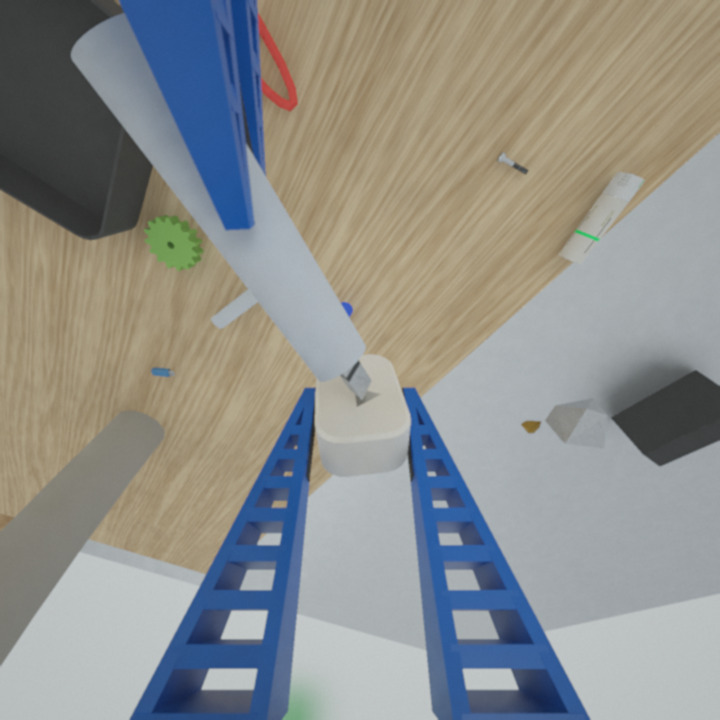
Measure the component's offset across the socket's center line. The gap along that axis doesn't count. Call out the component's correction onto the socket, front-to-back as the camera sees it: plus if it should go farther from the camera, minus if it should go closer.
+1.4 mm
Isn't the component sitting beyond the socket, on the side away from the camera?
No
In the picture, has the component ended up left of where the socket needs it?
Yes
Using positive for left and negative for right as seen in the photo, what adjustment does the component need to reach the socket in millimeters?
-0.7 mm
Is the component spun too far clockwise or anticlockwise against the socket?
anticlockwise
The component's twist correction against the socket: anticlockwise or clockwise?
The twist correction is clockwise.
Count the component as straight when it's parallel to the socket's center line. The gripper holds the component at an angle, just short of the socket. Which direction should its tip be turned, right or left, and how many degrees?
Left, 25 degrees
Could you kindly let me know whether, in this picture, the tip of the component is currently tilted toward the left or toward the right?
The tip is tilted toward the right.
